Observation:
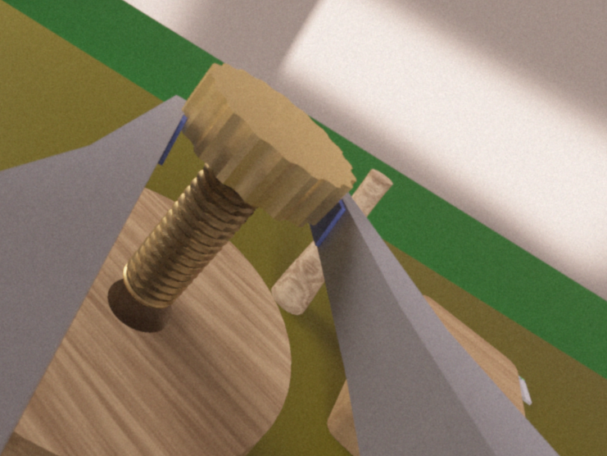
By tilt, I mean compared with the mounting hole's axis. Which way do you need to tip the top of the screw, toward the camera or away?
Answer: away

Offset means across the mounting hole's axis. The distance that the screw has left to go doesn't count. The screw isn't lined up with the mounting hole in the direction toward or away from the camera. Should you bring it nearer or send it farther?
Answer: Nearer

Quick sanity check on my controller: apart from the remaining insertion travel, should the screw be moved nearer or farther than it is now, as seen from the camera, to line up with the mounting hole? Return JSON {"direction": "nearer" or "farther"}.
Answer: {"direction": "nearer"}

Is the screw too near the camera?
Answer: No

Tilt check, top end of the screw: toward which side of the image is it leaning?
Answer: Right

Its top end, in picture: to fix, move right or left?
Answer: left

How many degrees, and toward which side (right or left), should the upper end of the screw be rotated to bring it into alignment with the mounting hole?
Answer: 7.4° to the left
